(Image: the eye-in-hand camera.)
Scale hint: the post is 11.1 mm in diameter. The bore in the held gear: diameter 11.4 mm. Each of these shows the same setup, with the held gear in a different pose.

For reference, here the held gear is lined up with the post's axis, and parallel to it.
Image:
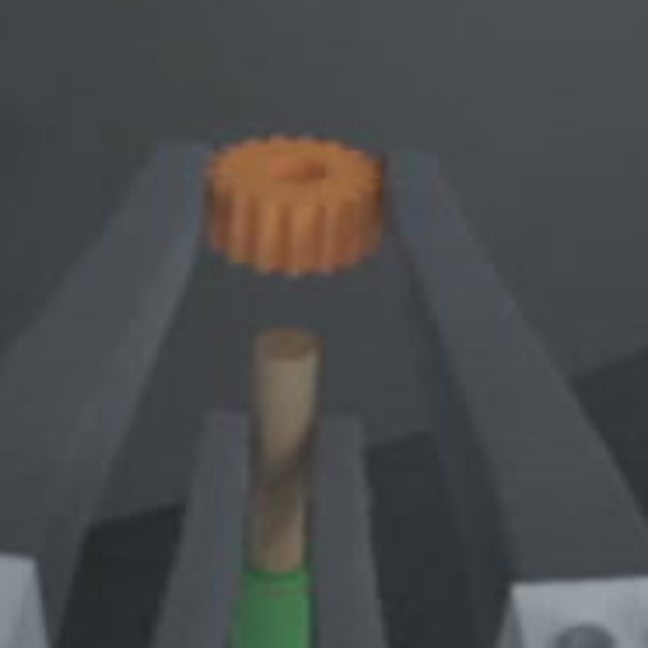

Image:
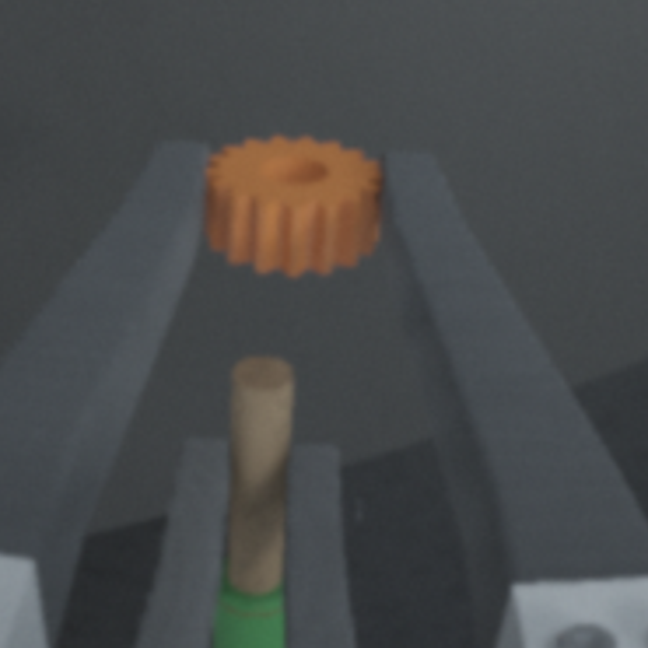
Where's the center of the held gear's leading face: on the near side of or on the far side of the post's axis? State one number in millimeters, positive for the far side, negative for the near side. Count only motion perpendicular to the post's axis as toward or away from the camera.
0.0
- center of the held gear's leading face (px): (291, 233)

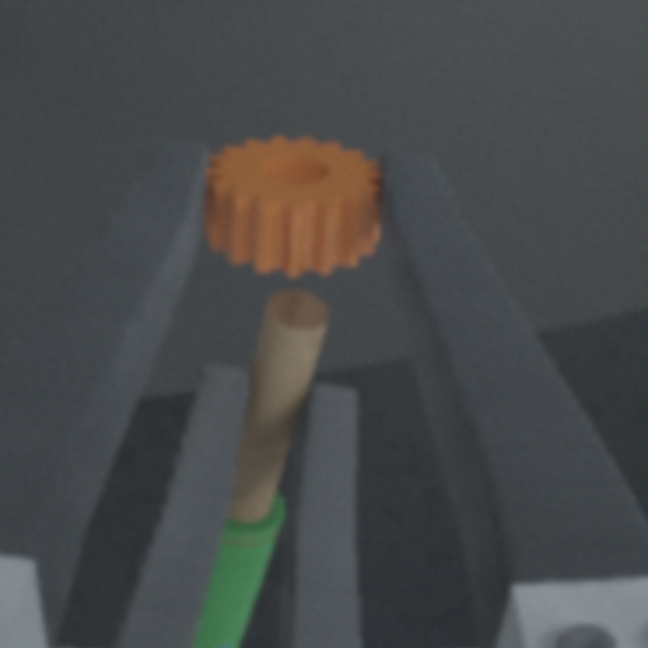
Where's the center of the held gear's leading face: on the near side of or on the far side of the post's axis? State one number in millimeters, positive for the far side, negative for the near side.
0.6
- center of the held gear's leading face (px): (291, 233)

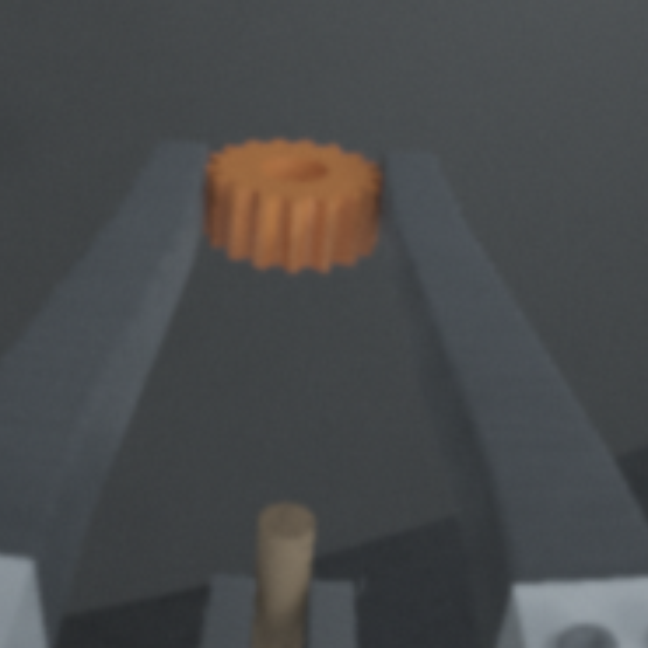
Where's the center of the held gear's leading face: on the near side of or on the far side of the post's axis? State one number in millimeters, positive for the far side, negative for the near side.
-0.4
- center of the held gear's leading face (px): (289, 233)

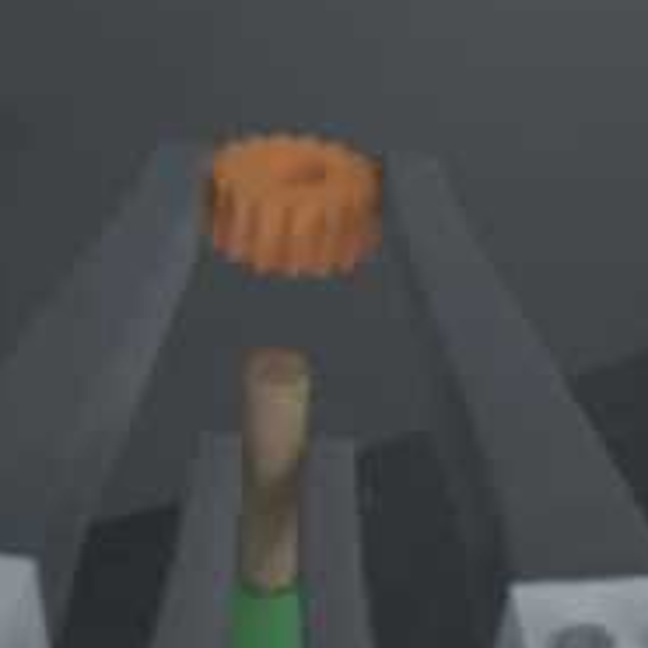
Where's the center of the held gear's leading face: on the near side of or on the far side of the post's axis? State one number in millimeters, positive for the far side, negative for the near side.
2.4
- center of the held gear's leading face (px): (289, 233)
